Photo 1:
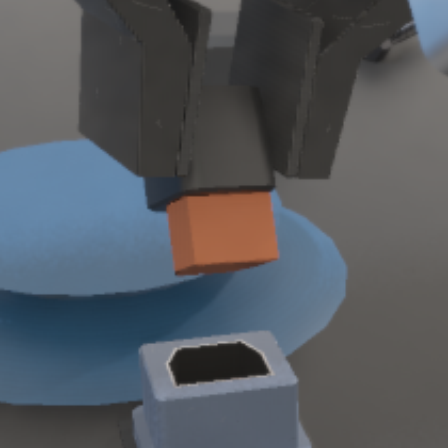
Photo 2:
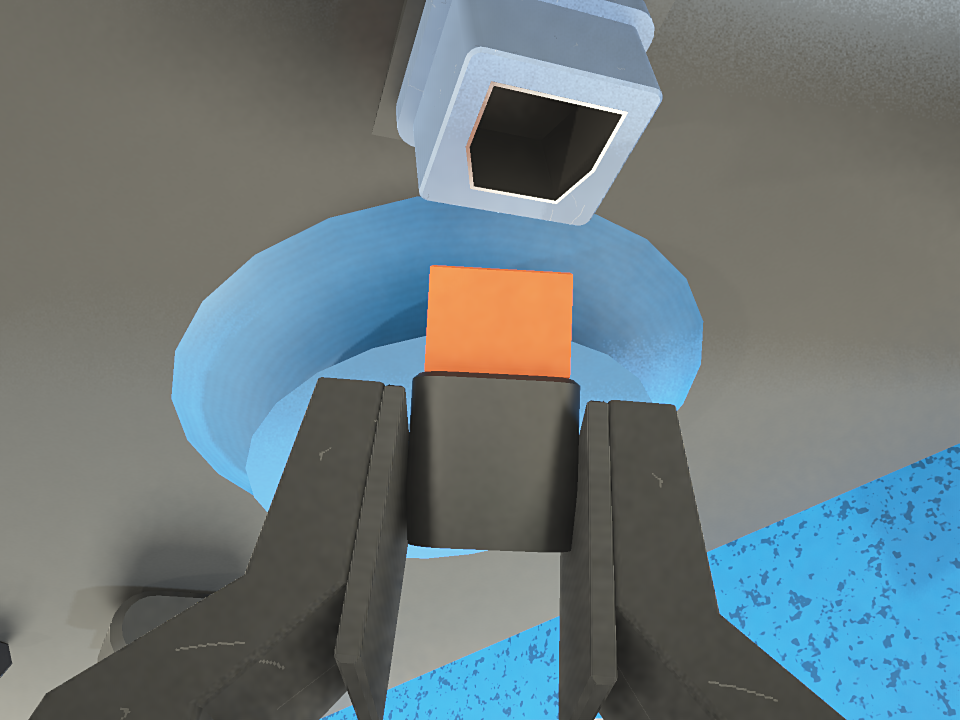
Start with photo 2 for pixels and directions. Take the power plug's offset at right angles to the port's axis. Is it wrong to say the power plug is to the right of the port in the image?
Yes
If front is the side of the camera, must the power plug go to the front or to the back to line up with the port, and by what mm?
To the front, 7.1 mm.
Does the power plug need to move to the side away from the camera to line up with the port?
No
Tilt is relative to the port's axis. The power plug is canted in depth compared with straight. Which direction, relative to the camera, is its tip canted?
Toward the camera
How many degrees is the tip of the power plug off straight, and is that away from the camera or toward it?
26°, toward the camera
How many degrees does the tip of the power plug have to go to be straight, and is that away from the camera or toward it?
26°, away from the camera
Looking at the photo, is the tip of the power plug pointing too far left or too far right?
It's pointing too far right.
